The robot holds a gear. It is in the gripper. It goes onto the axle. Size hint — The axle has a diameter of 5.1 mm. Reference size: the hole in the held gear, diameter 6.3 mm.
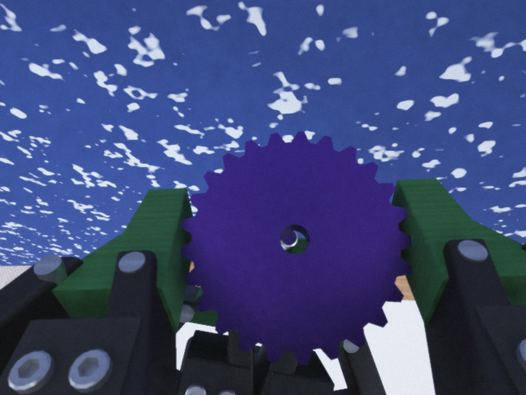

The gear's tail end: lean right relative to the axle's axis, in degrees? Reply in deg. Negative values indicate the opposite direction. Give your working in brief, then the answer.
Leading end at (293, 243)
10 mm back along its center line: (295, 238)
If it were straight, that would be at (302, 238)
The difference has a component of 7.3 px left
At about 4.71 px/mm, that's 7.3 / 4.71 = 1.5 mm
Its tail end leans asin(1.5 / 10) = 9° that way, so its leading end points right
So: -9
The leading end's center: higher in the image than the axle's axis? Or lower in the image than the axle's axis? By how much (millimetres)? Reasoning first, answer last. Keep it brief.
Leading end at (293, 243), axle at (288, 237)
Gap along the axis ≈ 9.4 mm
Pushed straight on, it lands at (286, 247)
Its miss has a component of 10.8 px down in the image
Scale that way ≈ 3.83 px/mm
Offset = 10.8 / 3.83 = 2.8 mm
So: Lower, 2.8 mm
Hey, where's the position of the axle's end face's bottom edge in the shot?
(289, 245)
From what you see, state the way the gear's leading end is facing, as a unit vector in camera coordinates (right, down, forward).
[0.04, 0.24, 0.97]
